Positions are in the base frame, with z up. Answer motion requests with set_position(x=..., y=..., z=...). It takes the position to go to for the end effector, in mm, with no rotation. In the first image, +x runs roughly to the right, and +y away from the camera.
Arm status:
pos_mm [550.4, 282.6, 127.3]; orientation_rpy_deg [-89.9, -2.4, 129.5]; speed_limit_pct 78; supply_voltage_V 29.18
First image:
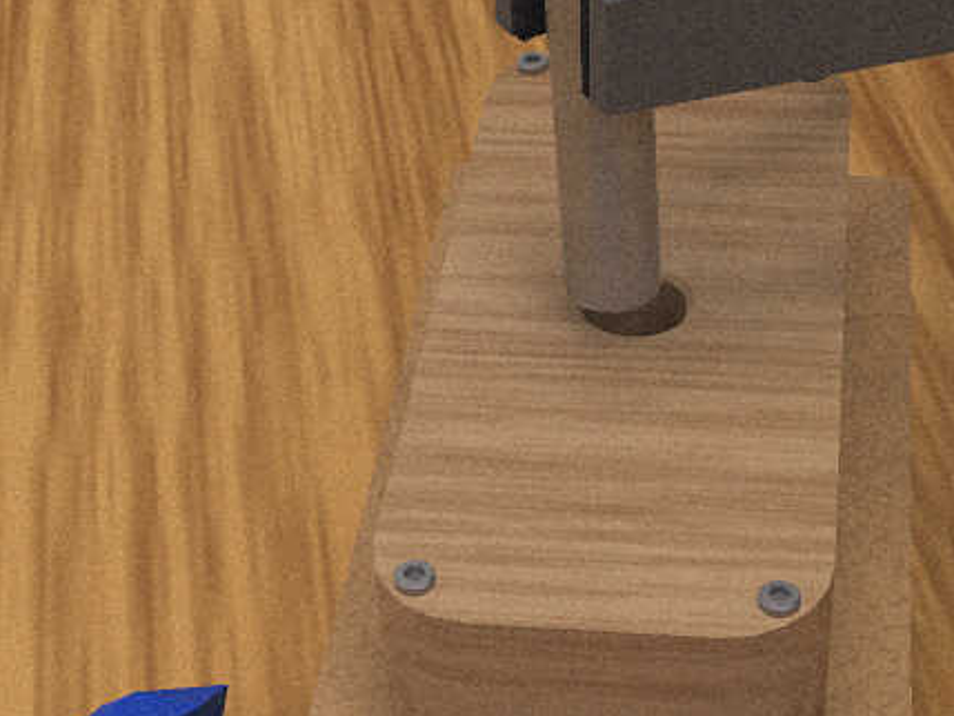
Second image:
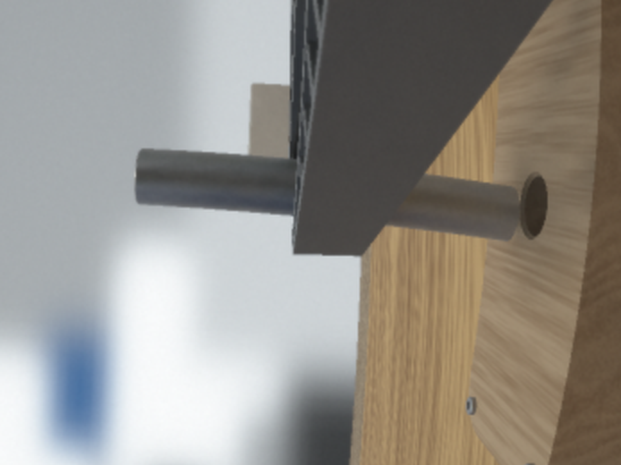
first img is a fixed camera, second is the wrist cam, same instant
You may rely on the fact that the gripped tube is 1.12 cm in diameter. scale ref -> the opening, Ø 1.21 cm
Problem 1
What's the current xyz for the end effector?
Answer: [550.4, 282.6, 127.3]
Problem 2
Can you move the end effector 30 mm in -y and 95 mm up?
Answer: set_position(x=550.4, y=252.6, z=222.3)
